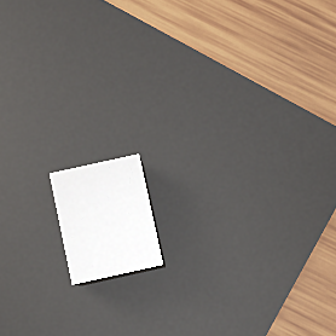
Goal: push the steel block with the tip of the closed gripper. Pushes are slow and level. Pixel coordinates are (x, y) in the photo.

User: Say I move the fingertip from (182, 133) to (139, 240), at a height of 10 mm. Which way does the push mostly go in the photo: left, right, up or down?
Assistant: down

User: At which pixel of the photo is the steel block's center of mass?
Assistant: (109, 221)

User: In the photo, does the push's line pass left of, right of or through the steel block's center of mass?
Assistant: Right of it

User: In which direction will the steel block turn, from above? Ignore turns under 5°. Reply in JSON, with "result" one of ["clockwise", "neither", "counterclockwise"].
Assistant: {"result": "clockwise"}
